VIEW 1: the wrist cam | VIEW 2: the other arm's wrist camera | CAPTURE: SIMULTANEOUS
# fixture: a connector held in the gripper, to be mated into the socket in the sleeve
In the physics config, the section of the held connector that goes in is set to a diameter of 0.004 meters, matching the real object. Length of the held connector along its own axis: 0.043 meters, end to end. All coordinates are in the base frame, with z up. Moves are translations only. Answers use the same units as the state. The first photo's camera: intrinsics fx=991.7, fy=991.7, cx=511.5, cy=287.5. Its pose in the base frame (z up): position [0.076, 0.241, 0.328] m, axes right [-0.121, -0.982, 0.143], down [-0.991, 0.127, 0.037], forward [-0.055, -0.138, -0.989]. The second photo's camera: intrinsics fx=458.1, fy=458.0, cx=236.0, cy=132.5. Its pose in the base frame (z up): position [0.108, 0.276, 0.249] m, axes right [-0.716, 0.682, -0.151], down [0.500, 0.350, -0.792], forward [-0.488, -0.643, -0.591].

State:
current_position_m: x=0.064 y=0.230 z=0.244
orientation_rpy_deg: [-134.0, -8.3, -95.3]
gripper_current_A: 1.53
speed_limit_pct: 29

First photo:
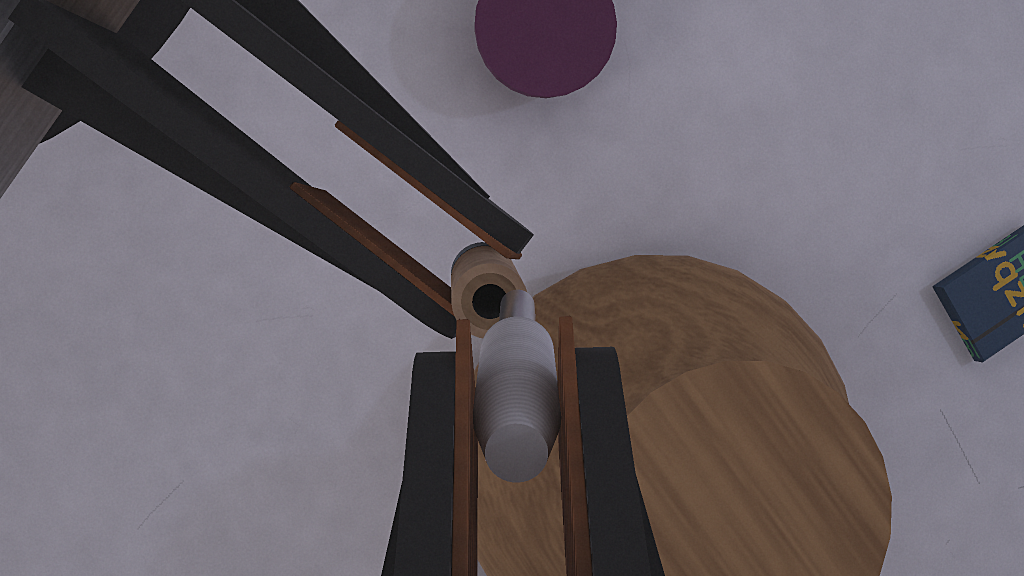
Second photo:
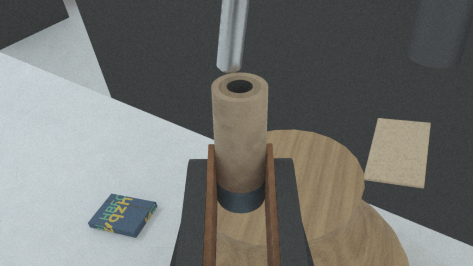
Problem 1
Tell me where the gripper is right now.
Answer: x=0.064 y=0.230 z=0.244

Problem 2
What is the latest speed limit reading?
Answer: 29%

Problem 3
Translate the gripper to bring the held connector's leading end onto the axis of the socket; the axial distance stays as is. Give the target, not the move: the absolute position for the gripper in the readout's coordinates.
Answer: x=0.065 y=0.233 z=0.244
